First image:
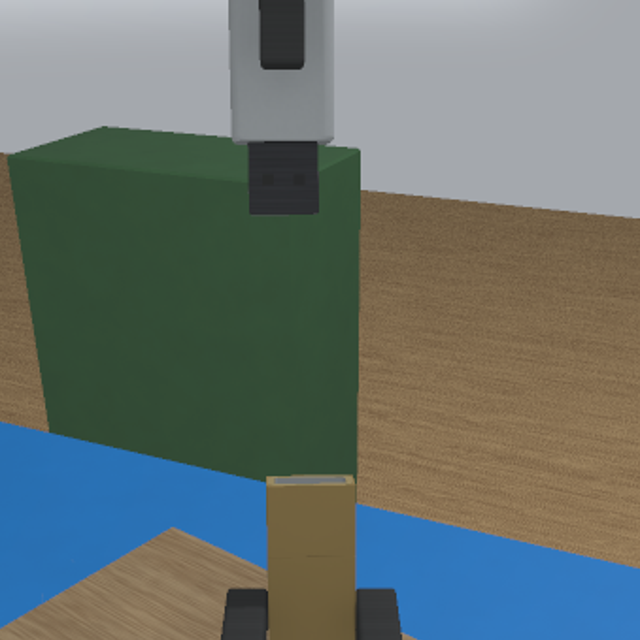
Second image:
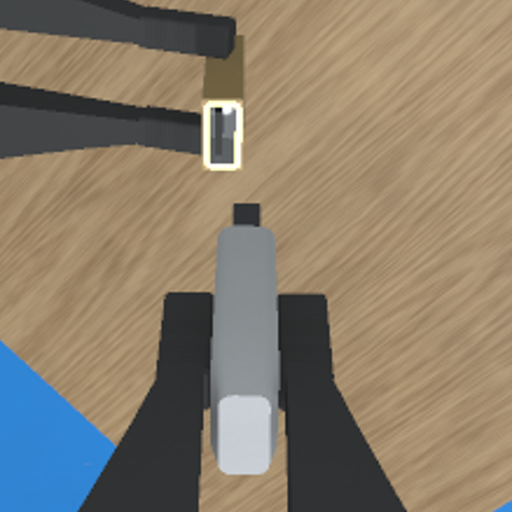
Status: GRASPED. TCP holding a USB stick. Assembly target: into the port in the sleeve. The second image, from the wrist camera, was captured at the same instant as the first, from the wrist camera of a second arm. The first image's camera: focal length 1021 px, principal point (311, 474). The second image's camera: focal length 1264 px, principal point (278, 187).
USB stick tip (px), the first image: (283, 214)
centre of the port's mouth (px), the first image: (310, 480)
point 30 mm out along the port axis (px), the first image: (308, 311)
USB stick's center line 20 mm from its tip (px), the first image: (282, 93)
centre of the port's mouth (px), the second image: (222, 135)
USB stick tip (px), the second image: (246, 234)
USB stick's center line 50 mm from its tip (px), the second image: (244, 424)
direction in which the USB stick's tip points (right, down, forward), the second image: [-0.02, -0.47, 0.88]
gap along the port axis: 46.5 mm
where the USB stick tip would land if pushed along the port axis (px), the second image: (247, 117)
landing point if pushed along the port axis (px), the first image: (287, 474)
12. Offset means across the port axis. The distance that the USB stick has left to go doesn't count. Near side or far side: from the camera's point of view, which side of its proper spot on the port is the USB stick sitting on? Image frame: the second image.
Near side
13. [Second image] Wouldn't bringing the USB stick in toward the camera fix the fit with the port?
No
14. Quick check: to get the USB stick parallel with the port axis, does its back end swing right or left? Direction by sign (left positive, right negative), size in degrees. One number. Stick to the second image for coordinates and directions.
0
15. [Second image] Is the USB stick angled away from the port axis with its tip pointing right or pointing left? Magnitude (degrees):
0 deg
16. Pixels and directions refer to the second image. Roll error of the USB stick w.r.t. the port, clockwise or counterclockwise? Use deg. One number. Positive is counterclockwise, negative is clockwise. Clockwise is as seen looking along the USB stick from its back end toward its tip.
0
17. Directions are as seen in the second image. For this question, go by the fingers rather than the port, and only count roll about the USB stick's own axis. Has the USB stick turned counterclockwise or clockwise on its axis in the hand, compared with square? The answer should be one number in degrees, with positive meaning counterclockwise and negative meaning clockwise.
0
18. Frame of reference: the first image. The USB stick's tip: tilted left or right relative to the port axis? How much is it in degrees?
0 deg
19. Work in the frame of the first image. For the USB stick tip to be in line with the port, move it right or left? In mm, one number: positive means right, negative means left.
4.1
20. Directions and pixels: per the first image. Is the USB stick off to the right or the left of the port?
It's off to the left.
